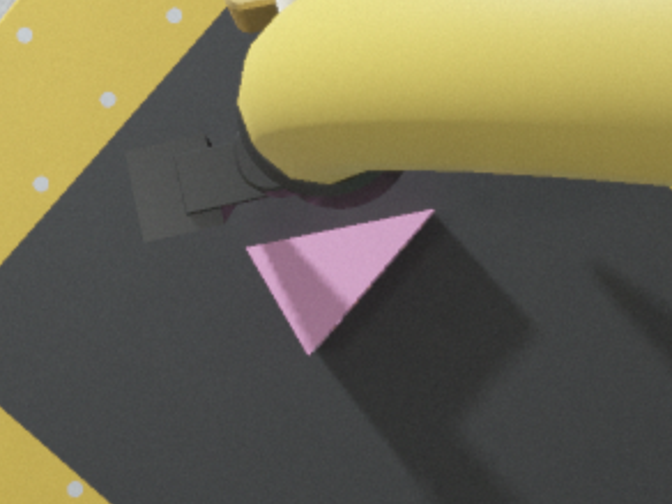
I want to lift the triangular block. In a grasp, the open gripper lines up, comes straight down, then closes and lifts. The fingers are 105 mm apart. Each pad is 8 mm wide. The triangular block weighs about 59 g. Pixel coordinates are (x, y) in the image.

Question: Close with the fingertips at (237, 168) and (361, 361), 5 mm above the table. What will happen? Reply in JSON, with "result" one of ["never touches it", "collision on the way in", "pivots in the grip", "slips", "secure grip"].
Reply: {"result": "secure grip"}
